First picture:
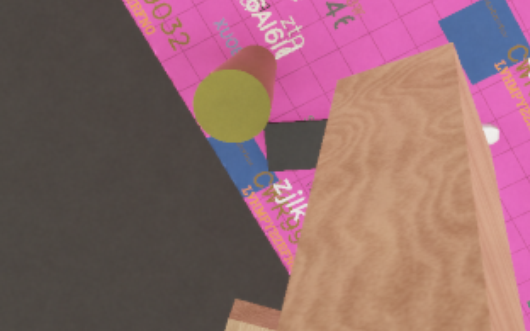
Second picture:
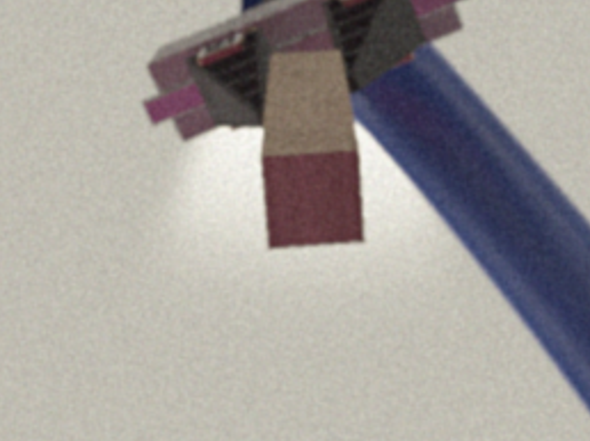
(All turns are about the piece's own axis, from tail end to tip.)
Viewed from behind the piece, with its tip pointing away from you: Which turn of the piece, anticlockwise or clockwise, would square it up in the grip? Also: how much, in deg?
19° clockwise
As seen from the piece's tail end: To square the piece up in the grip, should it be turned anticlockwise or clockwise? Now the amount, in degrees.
19° clockwise
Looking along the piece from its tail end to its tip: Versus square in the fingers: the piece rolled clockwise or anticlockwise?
Anticlockwise
